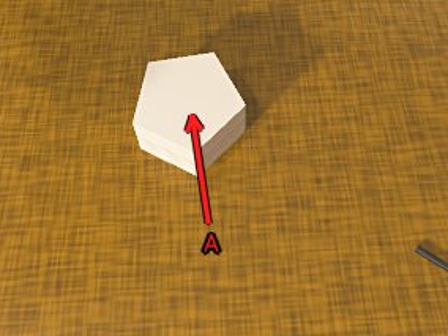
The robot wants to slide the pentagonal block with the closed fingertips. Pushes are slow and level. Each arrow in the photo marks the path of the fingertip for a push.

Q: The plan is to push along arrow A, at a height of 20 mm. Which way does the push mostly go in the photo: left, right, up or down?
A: up

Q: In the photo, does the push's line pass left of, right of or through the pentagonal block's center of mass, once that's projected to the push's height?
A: Through it

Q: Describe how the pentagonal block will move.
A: It slides along with almost no turn.
